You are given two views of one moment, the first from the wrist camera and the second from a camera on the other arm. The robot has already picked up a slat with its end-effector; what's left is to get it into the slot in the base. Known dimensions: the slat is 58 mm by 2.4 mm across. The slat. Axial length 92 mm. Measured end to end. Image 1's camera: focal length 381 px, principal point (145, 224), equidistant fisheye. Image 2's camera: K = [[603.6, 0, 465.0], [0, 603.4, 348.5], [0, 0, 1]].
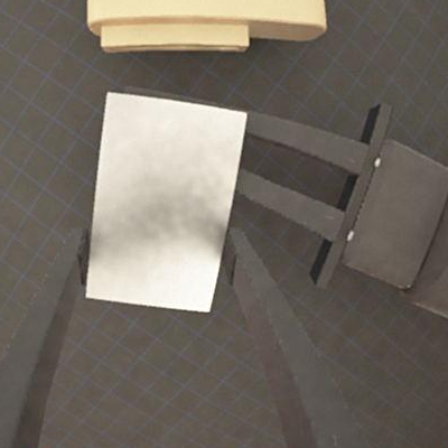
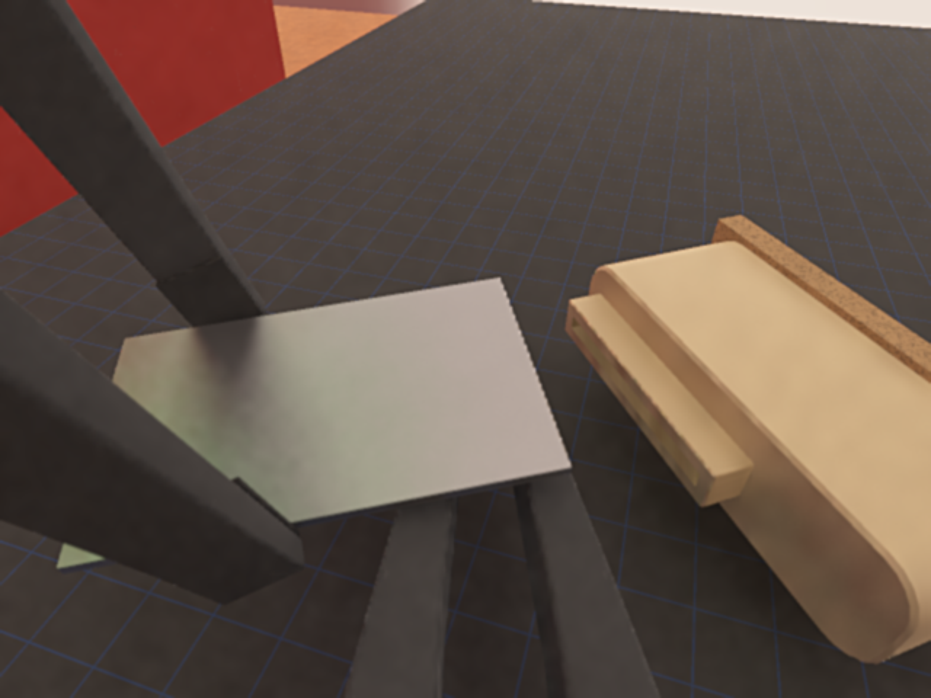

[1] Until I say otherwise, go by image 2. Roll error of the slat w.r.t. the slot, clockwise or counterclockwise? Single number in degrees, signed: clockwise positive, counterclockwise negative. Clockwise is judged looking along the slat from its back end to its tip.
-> +4
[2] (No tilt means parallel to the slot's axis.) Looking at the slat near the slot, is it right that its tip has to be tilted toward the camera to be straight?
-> No
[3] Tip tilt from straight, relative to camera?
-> 9° toward the camera.
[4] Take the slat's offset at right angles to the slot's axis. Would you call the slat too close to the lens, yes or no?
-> Yes
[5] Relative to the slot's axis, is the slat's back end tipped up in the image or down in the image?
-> up
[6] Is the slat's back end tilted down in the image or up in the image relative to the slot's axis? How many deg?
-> 4° up
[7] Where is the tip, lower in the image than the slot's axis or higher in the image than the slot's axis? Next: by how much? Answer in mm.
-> 12 mm higher
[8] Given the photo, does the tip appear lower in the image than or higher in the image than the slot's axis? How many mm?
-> 12 mm higher
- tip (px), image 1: (178, 101)
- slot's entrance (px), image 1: (175, 47)
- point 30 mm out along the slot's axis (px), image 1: (176, 110)
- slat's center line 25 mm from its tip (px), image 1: (169, 160)
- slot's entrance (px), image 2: (626, 390)
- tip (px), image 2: (530, 361)
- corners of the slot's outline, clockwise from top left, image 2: (573, 316), (700, 474), (695, 486), (571, 327)
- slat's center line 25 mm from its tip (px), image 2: (418, 381)
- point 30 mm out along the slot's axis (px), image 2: (517, 418)
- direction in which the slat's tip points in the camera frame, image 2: [0.98, -0.17, 0.10]
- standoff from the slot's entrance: 28 mm
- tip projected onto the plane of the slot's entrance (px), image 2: (641, 335)
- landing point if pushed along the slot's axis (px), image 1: (176, 36)
